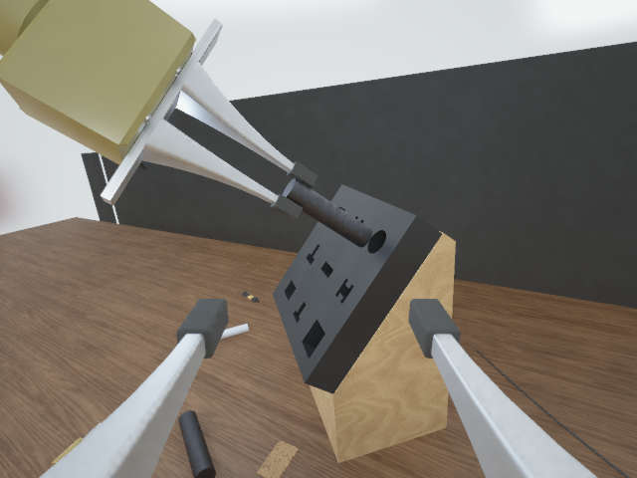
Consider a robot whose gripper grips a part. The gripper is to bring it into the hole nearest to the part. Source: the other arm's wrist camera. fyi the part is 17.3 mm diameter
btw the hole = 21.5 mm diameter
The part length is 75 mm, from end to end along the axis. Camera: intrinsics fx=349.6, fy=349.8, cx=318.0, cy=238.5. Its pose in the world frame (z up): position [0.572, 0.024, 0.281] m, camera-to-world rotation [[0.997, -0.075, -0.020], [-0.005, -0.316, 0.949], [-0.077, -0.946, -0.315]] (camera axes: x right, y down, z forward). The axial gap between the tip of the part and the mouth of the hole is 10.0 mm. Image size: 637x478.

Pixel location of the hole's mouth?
[376, 241]
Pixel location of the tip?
[365, 238]
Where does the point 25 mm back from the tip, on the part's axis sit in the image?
[341, 222]
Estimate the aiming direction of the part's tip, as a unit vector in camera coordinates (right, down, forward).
[0.79, 0.48, 0.39]
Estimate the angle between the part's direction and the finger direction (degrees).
1
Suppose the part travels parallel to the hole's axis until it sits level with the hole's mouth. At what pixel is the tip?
[374, 243]
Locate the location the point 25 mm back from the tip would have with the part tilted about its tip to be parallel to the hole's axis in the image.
[341, 223]
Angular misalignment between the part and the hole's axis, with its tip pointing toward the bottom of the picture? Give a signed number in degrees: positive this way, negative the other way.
1
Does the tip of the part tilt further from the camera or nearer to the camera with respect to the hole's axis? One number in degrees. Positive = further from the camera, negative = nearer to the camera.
0
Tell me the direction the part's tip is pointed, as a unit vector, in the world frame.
[0.74, 0.21, -0.63]
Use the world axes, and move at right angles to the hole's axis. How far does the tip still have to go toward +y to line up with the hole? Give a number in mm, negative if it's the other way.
-1.0
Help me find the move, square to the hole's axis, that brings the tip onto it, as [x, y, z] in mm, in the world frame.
[1.9, -1.0, 2.0]
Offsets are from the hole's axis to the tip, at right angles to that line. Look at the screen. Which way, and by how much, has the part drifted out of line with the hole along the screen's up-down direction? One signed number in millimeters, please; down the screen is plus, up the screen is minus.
+2.5 mm
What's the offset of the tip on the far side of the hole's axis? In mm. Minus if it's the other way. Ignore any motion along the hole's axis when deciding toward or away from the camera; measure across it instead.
1.5
